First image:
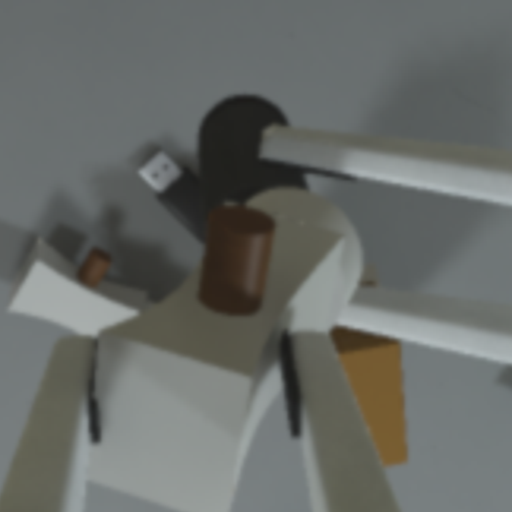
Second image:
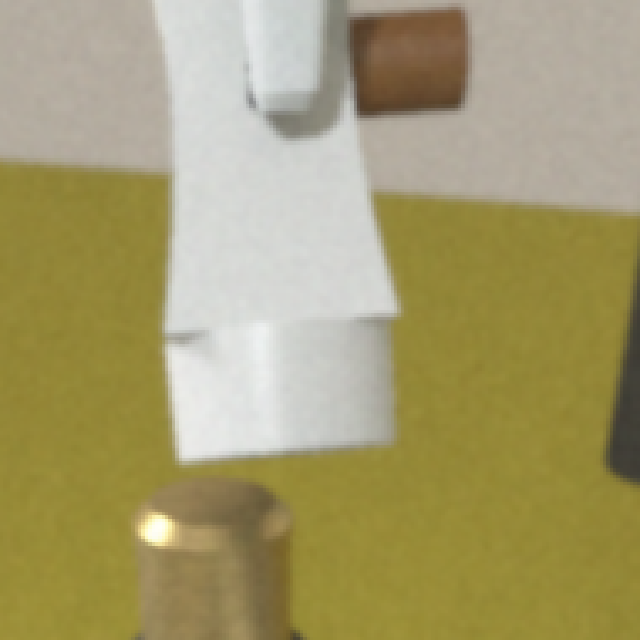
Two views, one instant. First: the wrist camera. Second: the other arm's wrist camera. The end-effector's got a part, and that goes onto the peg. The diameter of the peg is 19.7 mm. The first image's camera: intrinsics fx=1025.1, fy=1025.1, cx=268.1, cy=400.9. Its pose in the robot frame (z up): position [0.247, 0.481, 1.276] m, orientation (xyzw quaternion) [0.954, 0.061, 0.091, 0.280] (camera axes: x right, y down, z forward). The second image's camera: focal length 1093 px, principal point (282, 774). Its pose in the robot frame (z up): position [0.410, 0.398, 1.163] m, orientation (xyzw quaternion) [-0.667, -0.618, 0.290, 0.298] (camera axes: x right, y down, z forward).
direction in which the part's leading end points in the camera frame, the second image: [0.09, 0.96, 0.27]
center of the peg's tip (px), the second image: (212, 501)
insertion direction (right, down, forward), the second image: [0.00, 0.80, 0.60]
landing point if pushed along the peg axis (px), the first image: (290, 240)
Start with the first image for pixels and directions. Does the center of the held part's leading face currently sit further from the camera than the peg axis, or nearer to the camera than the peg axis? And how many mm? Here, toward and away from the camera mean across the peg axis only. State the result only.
8 mm nearer
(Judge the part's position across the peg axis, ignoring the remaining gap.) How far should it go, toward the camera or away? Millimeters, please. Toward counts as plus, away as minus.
-8 mm
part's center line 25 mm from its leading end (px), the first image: (251, 313)
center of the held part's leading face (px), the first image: (294, 254)
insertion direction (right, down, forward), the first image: [-0.07, -0.52, 0.85]
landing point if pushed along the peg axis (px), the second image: (287, 507)
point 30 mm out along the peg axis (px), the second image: (202, 233)
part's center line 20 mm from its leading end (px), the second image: (272, 269)
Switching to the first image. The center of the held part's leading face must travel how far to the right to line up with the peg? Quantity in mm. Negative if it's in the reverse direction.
-5
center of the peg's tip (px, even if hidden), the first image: (270, 282)
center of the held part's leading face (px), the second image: (287, 453)
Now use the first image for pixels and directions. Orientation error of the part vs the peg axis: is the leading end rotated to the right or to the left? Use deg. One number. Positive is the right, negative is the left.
21
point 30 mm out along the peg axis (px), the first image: (283, 358)
